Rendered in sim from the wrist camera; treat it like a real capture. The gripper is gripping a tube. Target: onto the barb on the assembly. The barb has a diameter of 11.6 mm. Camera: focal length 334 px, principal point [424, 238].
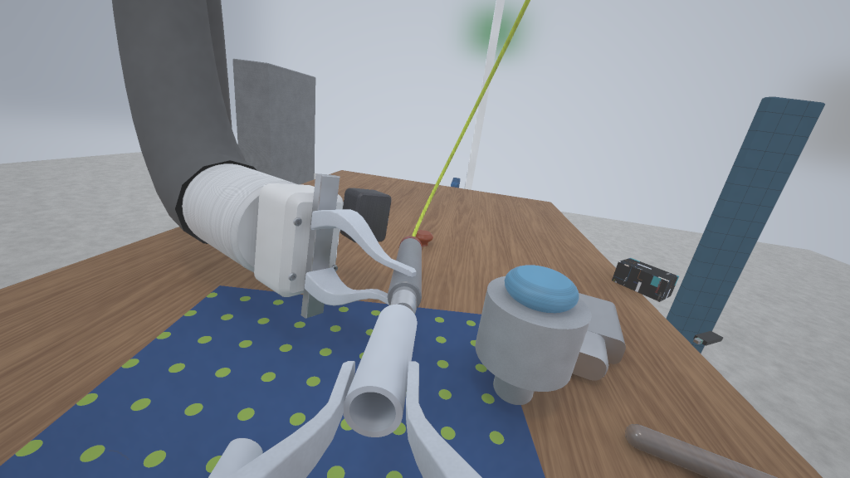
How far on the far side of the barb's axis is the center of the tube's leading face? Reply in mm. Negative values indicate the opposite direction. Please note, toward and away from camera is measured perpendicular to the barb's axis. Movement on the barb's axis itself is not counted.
-1.4

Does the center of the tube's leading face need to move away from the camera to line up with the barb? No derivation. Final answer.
Yes

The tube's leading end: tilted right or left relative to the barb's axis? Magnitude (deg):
3.6 degrees right

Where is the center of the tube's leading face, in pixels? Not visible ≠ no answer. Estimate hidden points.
[397, 322]

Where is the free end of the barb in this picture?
[402, 312]

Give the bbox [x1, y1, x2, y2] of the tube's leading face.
[378, 304, 417, 339]

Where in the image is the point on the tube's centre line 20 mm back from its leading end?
[389, 350]

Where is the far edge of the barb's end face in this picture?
[401, 321]

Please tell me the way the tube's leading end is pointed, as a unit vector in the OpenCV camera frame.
[0.05, -0.24, 0.97]

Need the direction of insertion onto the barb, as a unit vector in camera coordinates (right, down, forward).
[-0.01, -0.24, 0.97]

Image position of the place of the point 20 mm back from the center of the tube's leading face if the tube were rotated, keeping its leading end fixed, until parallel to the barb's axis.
[393, 350]

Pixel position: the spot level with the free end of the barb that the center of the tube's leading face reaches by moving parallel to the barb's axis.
[399, 309]
